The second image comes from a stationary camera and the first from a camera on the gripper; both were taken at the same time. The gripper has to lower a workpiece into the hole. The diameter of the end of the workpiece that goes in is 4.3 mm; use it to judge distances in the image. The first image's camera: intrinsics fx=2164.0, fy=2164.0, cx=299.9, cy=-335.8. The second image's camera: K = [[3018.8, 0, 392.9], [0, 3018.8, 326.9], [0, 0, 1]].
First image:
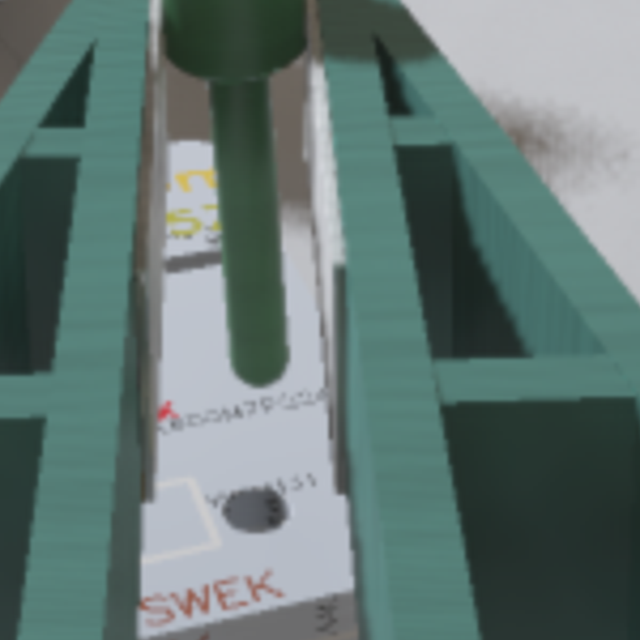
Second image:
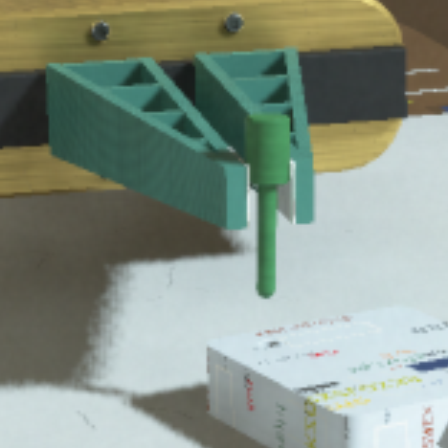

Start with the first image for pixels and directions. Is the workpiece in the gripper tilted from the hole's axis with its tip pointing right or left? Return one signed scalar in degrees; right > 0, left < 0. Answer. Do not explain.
3
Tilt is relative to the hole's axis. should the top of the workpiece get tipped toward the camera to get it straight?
no
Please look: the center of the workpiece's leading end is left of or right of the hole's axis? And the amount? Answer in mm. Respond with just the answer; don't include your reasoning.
0.5 mm right
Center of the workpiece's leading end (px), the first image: (261, 381)
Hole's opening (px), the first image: (256, 509)
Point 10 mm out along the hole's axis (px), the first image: (254, 390)
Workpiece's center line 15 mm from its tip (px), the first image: (247, 197)
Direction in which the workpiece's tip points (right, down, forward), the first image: [0.06, 0.95, 0.31]
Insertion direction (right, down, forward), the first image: [0.01, 0.96, 0.28]
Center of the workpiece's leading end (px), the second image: (265, 298)
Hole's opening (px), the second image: (269, 343)
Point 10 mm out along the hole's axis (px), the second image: (267, 300)
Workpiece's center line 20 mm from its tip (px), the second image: (266, 210)
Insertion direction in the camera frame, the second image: [0.01, 0.96, 0.29]
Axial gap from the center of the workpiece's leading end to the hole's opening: 10.7 mm
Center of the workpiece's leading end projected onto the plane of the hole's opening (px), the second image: (266, 344)
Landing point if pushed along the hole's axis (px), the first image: (264, 509)
